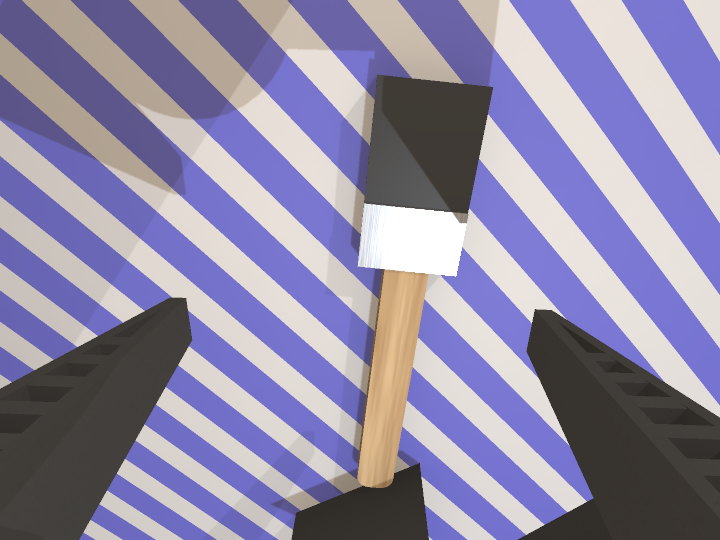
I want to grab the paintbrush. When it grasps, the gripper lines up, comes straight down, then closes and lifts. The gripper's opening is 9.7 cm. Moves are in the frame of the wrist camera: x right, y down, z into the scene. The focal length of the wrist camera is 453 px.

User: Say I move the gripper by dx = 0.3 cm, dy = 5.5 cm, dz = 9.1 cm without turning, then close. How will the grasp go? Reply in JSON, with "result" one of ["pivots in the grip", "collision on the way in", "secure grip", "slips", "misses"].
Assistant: {"result": "secure grip"}

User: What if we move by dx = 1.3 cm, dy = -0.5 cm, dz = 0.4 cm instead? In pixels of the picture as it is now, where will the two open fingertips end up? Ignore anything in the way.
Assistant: [239, 299] and [571, 310]

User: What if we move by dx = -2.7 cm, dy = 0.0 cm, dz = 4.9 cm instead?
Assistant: [168, 305] and [414, 313]

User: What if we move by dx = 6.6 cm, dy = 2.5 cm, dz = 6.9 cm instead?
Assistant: [398, 359] and [621, 367]
